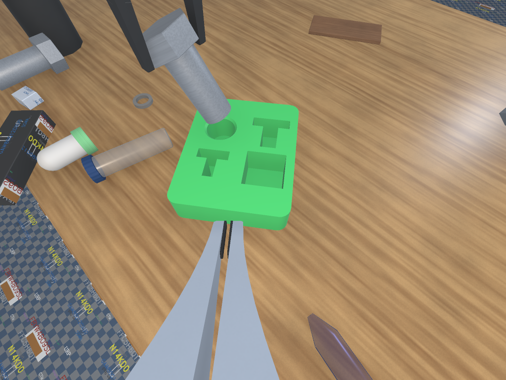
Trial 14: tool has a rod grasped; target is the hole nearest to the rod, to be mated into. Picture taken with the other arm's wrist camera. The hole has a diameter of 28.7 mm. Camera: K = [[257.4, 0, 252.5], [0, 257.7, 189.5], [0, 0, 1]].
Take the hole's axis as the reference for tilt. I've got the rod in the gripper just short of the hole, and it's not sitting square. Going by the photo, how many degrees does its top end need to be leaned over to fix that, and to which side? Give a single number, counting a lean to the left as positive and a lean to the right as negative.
-22.9°

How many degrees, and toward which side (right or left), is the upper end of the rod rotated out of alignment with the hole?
22.9° to the left

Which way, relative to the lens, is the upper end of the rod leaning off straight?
Away from the lens

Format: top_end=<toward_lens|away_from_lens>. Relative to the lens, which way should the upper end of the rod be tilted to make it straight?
top_end=toward_lens

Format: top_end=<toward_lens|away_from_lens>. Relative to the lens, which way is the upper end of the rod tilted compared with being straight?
top_end=away_from_lens
